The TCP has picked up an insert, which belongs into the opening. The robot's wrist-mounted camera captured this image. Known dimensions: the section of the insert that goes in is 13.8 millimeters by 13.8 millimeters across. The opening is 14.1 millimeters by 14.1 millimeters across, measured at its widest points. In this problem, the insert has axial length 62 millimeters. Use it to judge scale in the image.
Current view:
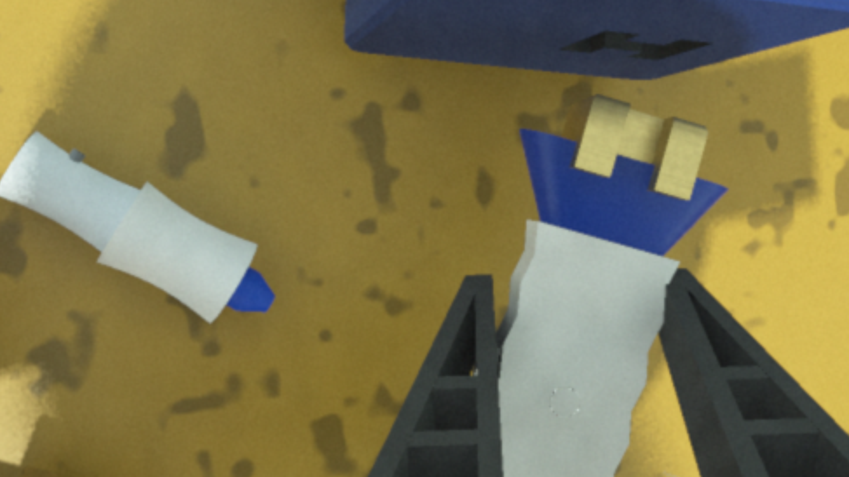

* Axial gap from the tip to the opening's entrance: 8.4 mm
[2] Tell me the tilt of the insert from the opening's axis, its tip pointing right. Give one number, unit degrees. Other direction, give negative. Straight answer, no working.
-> 13
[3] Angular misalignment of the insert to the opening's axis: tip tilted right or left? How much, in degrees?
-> Right, 13°
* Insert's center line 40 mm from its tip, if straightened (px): (621, 449)
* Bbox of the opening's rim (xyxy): [558, 31, 713, 59]
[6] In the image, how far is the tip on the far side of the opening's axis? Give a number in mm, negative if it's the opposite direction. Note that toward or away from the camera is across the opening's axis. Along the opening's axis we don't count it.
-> -1.4
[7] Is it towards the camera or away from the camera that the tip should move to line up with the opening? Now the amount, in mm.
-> Away, 1.4 mm
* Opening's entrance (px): (633, 46)
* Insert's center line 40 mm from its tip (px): (546, 437)
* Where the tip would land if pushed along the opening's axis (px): (640, 44)
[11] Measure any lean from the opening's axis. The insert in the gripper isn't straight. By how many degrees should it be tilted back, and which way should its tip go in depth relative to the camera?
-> 2°, tip toward the camera
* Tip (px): (636, 114)
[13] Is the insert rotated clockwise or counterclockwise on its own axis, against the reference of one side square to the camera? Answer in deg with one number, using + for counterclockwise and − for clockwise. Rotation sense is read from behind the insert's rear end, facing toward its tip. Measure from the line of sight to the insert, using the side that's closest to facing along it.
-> -14
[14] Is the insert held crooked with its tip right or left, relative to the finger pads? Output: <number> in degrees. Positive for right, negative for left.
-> 18
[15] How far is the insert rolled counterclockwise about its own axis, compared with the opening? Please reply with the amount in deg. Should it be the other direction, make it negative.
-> 11
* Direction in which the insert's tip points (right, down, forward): [0.27, -0.96, 0.01]
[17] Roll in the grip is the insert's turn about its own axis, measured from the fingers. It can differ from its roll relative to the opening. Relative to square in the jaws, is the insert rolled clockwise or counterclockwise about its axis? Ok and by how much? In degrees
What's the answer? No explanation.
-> Clockwise, 7°
